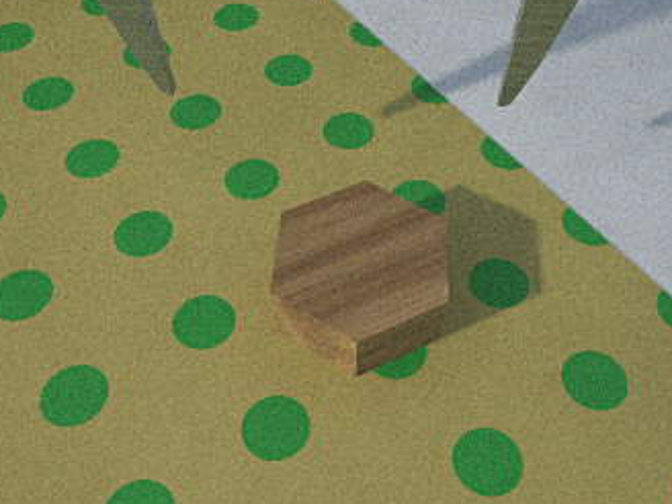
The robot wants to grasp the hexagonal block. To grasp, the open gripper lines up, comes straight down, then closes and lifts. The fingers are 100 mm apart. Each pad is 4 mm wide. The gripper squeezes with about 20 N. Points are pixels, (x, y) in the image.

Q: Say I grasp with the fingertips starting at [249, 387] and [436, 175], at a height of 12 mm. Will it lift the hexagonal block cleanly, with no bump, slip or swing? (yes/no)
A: yes
